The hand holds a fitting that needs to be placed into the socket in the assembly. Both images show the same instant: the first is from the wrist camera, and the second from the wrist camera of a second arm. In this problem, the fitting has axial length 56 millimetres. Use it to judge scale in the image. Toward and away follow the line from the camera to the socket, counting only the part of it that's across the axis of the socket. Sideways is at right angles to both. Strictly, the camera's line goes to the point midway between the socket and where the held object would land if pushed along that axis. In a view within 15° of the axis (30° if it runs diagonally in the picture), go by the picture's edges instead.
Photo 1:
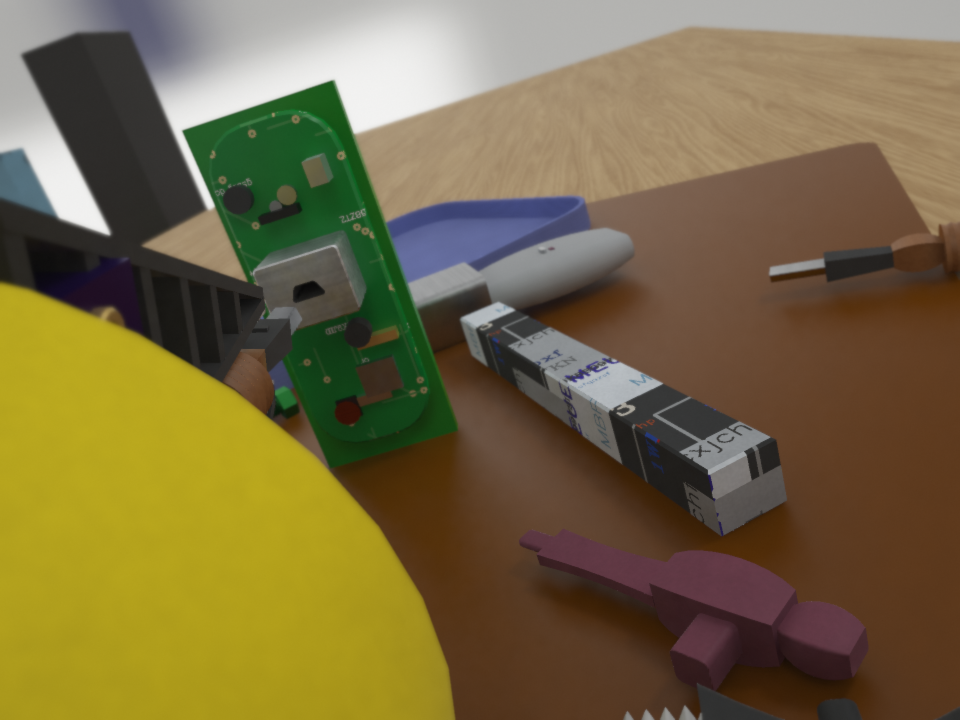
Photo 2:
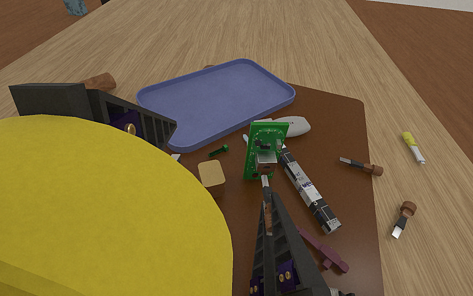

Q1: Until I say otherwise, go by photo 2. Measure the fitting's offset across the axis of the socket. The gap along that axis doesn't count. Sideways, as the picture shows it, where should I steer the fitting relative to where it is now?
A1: Further right

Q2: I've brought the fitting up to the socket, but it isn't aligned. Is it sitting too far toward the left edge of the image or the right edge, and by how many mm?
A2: The left edge, 4 mm

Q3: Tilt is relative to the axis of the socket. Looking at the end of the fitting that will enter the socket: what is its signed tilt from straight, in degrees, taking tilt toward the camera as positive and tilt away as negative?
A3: -2.1°

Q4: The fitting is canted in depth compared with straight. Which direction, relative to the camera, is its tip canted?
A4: Away from the camera
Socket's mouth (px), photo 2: (266, 167)

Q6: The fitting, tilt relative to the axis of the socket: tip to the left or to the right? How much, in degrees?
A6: Left, 0.6°
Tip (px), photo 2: (264, 175)
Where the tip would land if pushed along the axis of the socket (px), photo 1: (294, 300)

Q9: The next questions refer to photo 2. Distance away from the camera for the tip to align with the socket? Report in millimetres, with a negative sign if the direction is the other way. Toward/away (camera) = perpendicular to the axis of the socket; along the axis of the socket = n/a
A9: 0

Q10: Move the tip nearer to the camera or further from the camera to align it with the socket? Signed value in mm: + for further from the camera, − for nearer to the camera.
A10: 0
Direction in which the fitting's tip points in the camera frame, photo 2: [-0.07, -0.72, 0.69]
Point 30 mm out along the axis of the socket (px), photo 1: (280, 335)
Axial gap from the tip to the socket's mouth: 10 mm

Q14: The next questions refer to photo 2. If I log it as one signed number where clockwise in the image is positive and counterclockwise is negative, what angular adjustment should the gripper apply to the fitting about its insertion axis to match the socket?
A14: -17.1°

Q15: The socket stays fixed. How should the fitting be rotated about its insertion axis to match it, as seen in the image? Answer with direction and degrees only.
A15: counterclockwise 17.1 degrees
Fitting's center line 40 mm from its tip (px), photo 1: (236, 379)
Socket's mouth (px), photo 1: (306, 290)
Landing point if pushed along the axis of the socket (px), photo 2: (263, 168)
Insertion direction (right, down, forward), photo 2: [-0.07, -0.75, 0.66]
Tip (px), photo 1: (286, 313)
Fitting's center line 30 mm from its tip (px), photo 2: (269, 201)
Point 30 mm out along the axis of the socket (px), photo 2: (271, 192)

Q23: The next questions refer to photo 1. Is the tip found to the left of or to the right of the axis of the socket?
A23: Left
